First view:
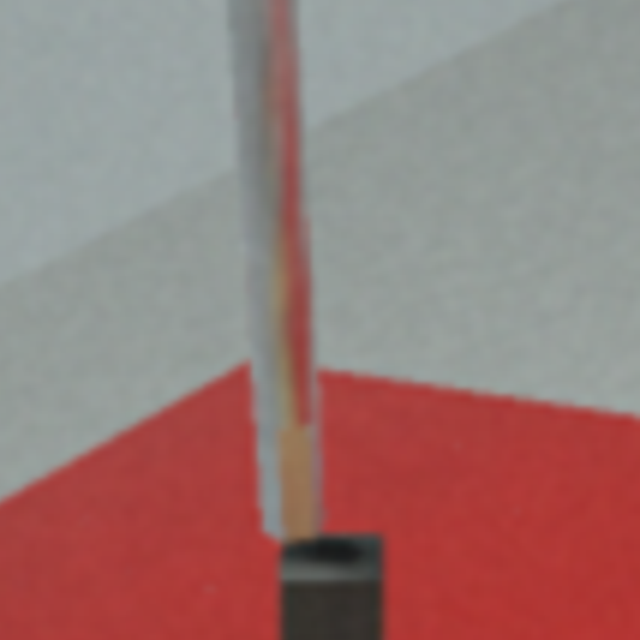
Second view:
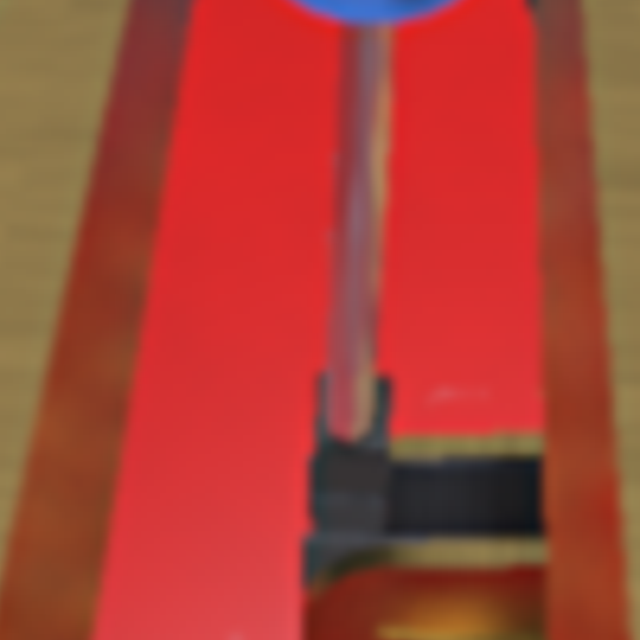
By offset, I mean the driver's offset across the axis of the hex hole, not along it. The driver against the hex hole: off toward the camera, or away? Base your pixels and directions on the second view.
toward the camera
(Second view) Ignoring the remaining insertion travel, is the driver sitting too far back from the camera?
No.
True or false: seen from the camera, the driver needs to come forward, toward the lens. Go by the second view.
False
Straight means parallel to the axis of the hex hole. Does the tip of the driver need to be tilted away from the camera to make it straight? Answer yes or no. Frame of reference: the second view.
no
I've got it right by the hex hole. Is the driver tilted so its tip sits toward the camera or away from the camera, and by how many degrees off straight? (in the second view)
Tip away from the camera, 3°
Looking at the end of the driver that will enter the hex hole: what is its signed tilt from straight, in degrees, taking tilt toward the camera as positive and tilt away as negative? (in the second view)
-3°
